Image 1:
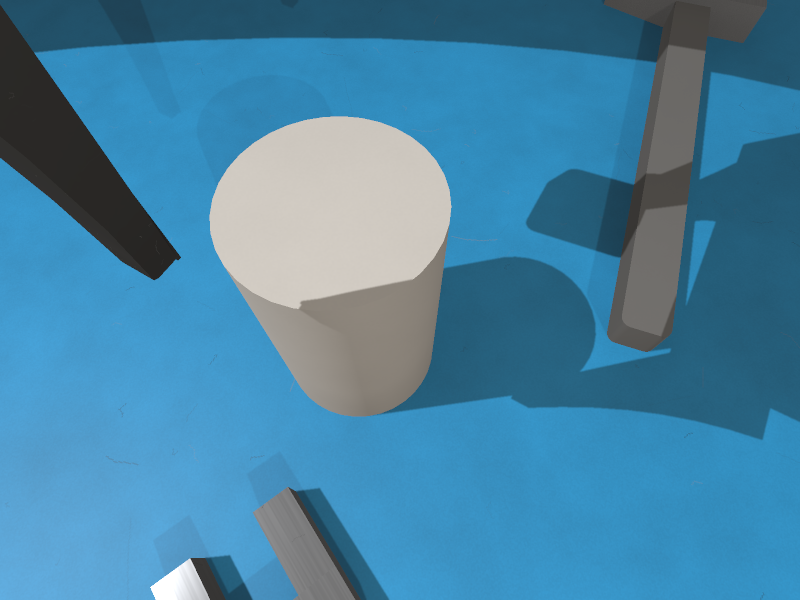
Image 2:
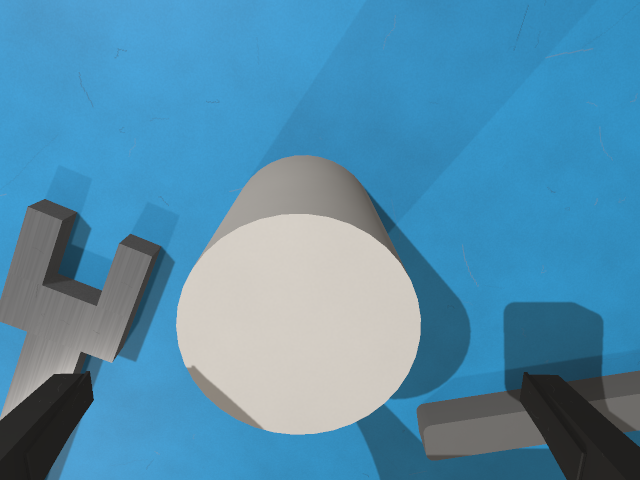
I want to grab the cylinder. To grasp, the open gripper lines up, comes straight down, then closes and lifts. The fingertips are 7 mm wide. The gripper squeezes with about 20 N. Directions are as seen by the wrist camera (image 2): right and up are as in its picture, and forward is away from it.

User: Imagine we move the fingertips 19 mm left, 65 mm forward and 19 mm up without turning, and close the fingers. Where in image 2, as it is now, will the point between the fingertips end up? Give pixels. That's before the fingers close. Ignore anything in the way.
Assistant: (253, 270)

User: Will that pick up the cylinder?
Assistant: No

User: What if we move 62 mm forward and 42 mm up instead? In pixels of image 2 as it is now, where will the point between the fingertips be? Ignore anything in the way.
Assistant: (312, 201)
